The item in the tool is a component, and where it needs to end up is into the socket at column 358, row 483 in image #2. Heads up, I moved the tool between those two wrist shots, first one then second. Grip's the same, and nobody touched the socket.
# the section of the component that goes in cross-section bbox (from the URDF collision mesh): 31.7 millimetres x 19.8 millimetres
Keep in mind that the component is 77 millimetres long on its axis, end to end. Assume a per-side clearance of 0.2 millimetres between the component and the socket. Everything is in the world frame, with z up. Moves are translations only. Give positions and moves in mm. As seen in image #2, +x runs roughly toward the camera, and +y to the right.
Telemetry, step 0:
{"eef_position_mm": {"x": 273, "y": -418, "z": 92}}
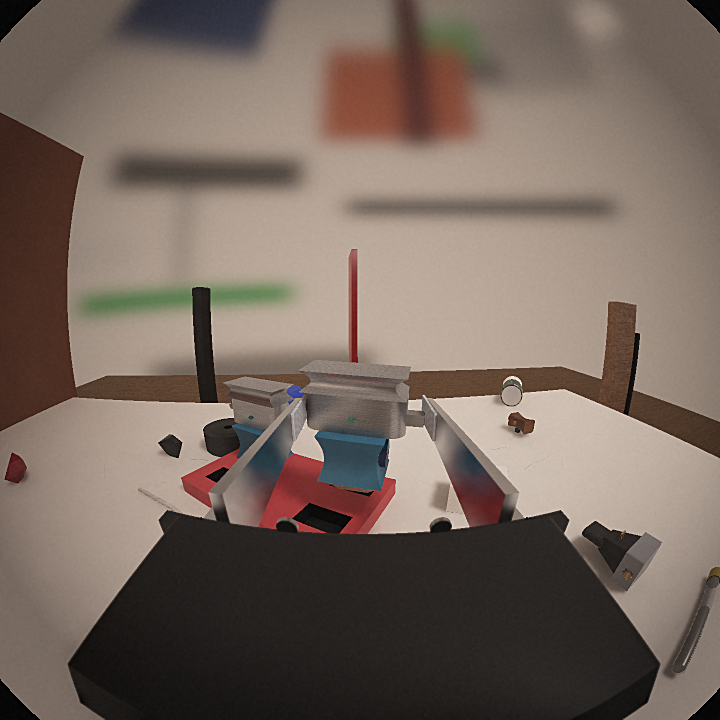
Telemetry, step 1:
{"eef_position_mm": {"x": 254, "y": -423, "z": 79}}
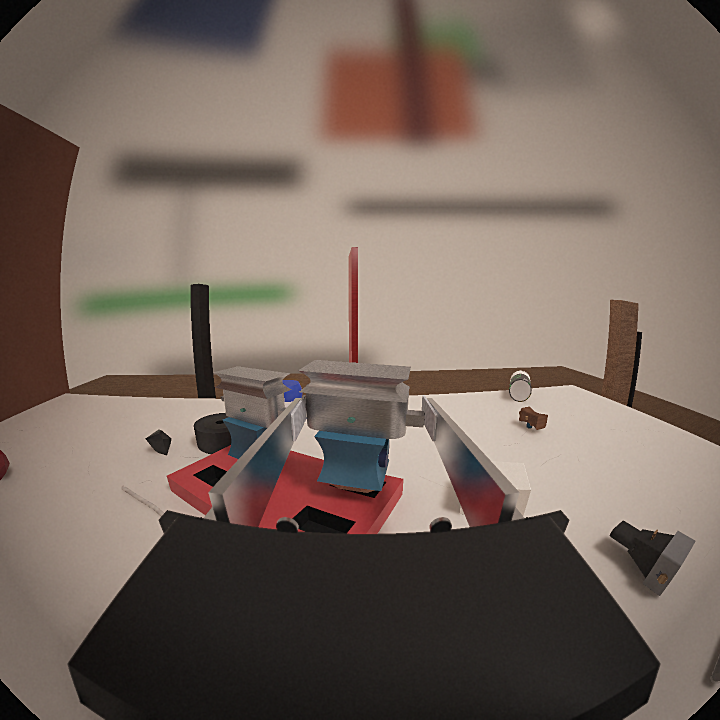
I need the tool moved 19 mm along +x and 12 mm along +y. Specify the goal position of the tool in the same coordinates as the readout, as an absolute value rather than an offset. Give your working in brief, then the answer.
Now at {"x": 254, "y": -423, "z": 79}
Move by {"x": 19, "y": 12, "z": 0}
x: 254 + 19 = 273
y: -423 + 12 = -411
z: 79 + 0 = 79
So: {"x": 273, "y": -411, "z": 79}
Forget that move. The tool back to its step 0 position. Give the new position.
{"x": 273, "y": -418, "z": 92}
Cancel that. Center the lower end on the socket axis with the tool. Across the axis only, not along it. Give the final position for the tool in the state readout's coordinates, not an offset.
{"x": 250, "y": -422, "z": 79}
